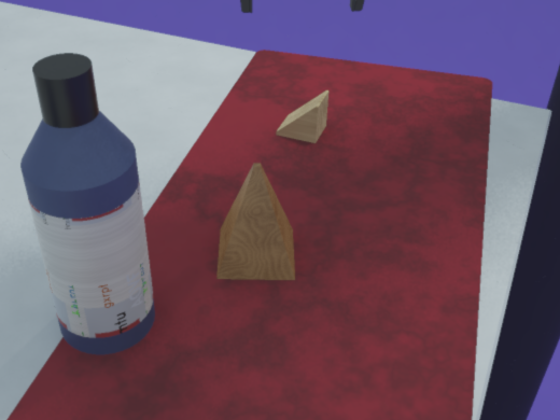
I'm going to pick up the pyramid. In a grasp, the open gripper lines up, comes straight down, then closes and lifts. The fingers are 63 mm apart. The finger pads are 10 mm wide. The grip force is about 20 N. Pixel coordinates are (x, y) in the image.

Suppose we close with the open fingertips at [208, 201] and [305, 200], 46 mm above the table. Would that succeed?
Yes
